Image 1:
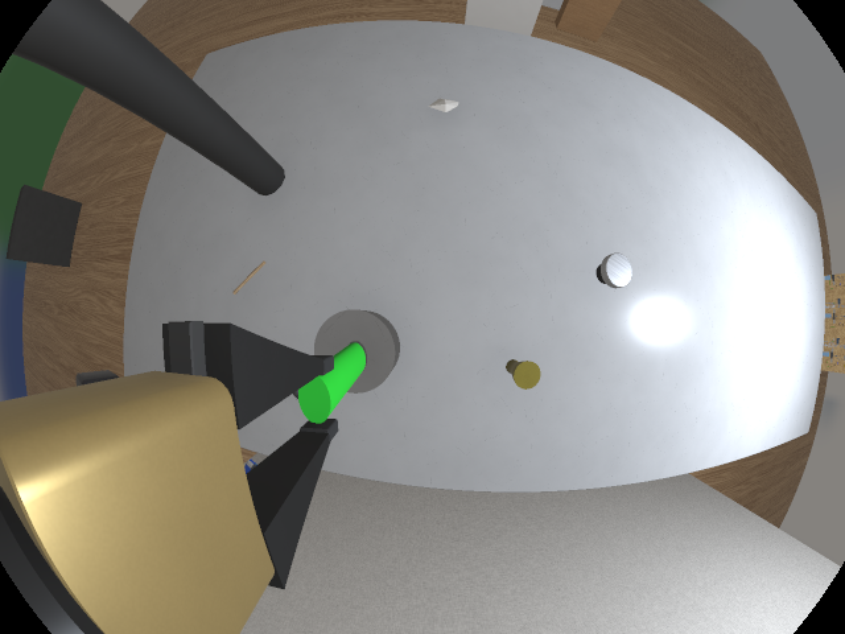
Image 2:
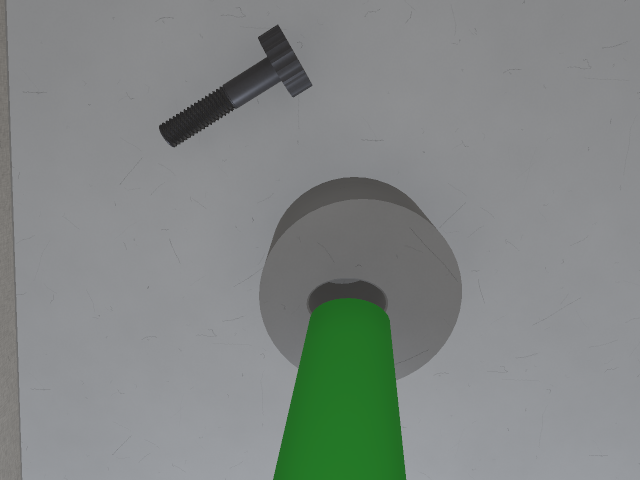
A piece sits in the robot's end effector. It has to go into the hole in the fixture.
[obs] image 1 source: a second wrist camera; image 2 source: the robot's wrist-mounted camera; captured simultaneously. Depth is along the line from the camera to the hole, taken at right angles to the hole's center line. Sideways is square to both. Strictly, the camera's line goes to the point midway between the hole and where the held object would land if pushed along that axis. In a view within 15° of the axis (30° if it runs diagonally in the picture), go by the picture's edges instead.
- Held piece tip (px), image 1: x=355, y=358
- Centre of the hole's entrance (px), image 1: x=355, y=357
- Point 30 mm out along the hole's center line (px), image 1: x=347, y=361
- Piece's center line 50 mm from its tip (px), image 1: x=341, y=372
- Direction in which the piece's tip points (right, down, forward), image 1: [0.00, -0.08, 1.00]
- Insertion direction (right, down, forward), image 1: [0.02, 0.00, 1.00]
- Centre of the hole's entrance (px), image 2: x=347, y=303
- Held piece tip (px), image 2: x=349, y=322
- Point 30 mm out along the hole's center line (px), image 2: x=351, y=337
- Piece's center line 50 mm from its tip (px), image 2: x=345, y=397
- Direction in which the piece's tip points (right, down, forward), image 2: [0.08, -0.30, 0.95]
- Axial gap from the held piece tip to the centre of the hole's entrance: 12.7 mm
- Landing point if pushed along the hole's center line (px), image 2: x=347, y=309
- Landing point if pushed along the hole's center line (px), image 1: x=358, y=357
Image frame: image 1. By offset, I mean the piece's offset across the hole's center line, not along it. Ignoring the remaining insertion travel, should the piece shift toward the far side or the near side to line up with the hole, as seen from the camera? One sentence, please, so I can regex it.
It should shift toward the far side.
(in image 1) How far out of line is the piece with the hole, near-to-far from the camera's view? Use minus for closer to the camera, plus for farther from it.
-2.3 mm
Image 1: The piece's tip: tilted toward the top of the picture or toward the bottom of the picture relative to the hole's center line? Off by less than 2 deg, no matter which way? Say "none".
Up
